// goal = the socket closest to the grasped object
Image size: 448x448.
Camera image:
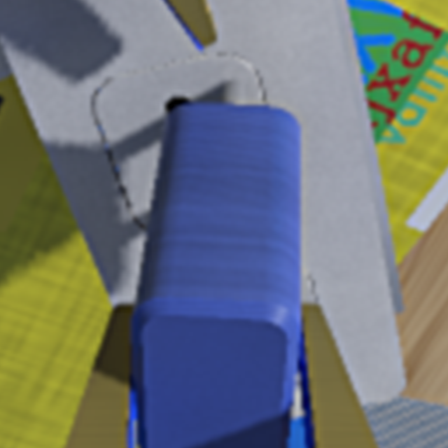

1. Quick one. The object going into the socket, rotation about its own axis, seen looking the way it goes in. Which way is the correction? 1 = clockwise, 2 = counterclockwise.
2

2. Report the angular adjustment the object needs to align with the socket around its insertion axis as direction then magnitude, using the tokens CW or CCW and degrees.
CCW 15

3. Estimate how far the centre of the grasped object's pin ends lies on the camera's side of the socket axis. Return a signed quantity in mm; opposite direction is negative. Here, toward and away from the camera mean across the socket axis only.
3.5

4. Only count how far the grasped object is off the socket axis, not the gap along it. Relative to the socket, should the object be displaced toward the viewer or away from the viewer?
Away from the viewer

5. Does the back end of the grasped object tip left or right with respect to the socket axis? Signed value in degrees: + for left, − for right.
5

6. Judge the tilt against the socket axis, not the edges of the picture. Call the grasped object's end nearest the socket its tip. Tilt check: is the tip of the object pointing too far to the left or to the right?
right

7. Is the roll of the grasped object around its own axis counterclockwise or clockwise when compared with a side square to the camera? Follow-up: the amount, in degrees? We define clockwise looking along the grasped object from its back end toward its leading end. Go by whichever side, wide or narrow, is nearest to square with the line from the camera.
counterclockwise, 2°

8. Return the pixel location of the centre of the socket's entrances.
(192, 149)

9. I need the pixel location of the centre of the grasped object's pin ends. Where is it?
(234, 133)

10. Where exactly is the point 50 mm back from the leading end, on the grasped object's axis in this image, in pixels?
(218, 339)

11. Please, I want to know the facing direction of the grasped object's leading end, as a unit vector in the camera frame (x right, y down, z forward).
[0.08, -0.66, 0.74]

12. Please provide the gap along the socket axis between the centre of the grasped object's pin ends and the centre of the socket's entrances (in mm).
0.3 mm

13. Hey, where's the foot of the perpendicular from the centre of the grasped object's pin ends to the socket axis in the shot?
(192, 150)

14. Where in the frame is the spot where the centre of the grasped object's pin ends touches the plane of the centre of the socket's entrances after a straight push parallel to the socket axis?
(234, 132)
